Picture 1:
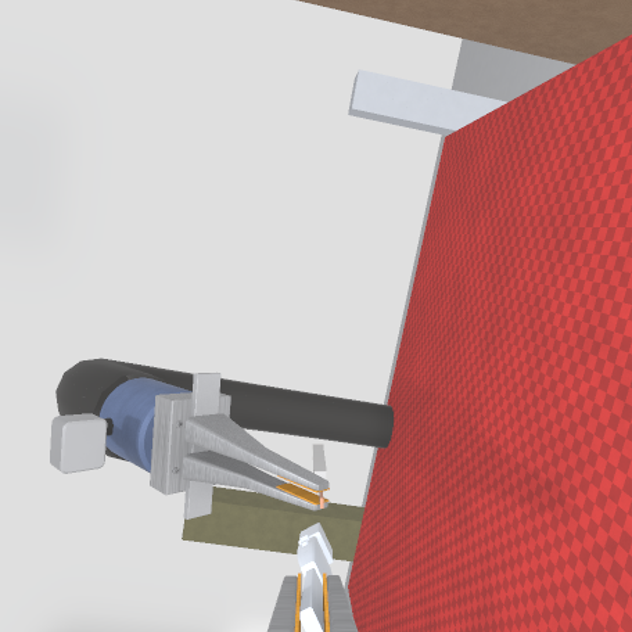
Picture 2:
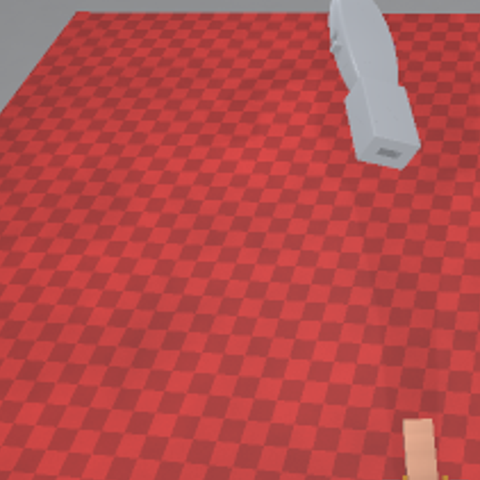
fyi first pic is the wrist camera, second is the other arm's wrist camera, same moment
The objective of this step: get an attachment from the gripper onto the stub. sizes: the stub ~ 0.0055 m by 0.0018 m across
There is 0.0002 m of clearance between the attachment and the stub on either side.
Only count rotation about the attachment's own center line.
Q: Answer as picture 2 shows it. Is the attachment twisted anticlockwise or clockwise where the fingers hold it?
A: Clockwise
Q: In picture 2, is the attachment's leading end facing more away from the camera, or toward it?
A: Toward
